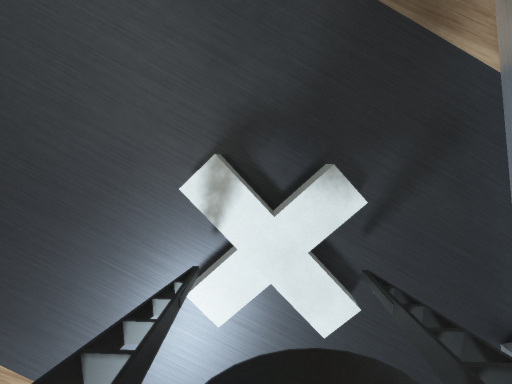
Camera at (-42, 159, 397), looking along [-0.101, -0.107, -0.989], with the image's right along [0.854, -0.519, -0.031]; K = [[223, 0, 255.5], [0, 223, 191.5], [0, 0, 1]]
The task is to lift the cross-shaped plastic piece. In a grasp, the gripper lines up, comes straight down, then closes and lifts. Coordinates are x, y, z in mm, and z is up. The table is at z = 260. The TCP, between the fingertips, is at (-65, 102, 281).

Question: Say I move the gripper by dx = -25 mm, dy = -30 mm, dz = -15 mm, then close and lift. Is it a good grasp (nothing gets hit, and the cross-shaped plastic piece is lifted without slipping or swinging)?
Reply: No

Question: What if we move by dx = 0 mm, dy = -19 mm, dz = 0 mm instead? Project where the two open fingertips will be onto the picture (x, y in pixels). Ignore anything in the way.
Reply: (217, 296) and (377, 300)

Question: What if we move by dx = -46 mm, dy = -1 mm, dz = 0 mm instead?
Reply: (135, 308) and (289, 313)

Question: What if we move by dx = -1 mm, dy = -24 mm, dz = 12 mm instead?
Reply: (216, 319) and (392, 324)

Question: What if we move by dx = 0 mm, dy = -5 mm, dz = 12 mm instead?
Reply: (198, 290) and (377, 294)

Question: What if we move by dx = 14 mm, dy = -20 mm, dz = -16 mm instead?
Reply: (242, 272) and (385, 275)
